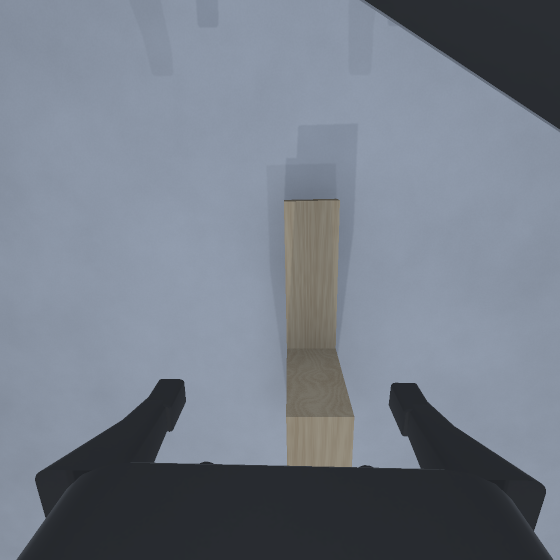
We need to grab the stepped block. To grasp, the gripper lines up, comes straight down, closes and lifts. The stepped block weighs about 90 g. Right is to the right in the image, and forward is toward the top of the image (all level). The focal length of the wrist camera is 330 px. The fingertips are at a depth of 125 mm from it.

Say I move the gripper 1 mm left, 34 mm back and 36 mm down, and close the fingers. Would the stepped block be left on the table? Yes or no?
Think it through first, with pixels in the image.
Open fingertips: (210, 403) and (361, 406)
Their height above the table: 51 mm
Way in: clear.
The fingers overlap it by 22 mm from their tips.
Width at the pads: 34 mm
Once gripped, the pads press on it about 5° from head-on.
Weight: about 90 g
Center of mass: (313, 379), 1 mm horizontally from the middle of where it's gripped
The pads can hold that.
Answer: No

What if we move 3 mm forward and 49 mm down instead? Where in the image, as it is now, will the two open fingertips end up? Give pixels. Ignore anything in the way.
(213, 328) and (362, 330)

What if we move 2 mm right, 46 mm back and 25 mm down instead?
(213, 440) and (369, 443)

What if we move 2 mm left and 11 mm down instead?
(188, 373) and (375, 376)

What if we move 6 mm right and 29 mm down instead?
(217, 352) and (384, 355)

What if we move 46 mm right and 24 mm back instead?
(305, 444) and (501, 448)

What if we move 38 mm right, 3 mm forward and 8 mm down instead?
(285, 374) and (481, 377)

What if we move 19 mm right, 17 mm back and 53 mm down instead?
(251, 358) and (393, 360)

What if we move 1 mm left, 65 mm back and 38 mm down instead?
(214, 449) and (355, 452)
